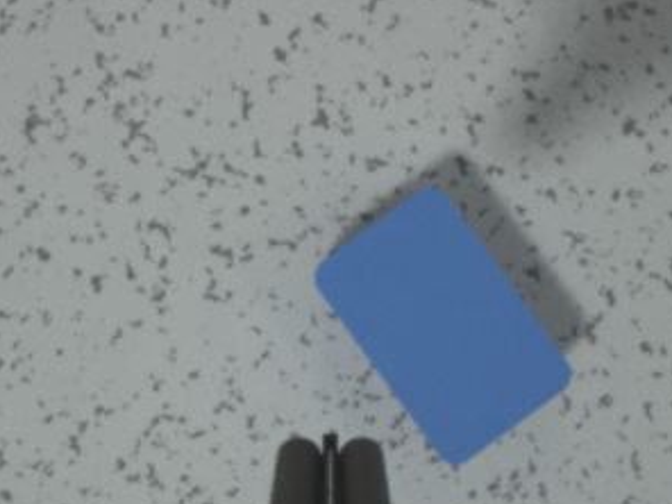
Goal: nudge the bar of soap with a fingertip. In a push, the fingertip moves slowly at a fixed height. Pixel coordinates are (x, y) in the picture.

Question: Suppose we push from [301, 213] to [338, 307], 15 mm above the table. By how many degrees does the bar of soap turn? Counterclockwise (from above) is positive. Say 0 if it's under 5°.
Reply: 21
